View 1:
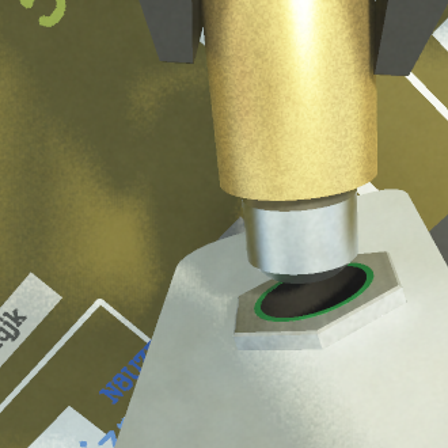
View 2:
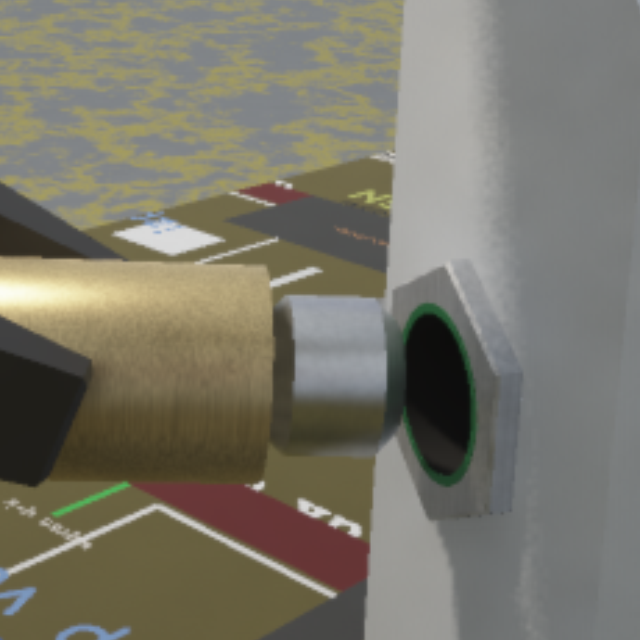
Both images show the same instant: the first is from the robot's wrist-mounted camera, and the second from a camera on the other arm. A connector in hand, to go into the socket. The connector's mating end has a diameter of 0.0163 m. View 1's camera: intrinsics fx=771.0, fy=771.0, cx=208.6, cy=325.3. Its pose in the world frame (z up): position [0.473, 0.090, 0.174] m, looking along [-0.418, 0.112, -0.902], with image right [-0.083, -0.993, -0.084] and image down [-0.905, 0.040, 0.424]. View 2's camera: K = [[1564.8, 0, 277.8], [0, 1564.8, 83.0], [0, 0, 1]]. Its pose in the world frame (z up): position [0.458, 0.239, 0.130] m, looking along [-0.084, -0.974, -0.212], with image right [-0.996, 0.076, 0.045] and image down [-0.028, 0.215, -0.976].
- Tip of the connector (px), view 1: (303, 268)
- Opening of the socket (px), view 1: (312, 290)
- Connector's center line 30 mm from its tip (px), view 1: (290, 57)
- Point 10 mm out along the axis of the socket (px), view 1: (293, 231)
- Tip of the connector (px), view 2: (394, 377)
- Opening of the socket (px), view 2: (435, 393)
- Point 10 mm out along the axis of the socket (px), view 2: (347, 403)
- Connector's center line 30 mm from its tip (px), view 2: (103, 369)
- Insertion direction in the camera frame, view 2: [0.94, -0.03, 0.34]
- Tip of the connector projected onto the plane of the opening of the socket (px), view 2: (437, 373)
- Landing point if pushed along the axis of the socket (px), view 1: (312, 296)
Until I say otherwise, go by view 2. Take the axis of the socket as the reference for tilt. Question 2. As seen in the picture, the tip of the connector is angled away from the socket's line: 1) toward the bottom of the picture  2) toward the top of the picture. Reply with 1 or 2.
1
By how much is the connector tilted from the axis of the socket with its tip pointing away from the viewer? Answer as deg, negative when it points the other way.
-11.9
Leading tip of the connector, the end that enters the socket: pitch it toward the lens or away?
Away
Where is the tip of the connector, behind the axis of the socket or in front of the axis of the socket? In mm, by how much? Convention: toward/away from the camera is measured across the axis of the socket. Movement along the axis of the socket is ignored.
In front, 1.1 mm
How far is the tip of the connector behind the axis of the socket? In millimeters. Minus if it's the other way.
-1.1
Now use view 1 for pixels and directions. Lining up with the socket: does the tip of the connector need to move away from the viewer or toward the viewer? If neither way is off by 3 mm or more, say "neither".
neither
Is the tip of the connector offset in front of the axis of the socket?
Yes
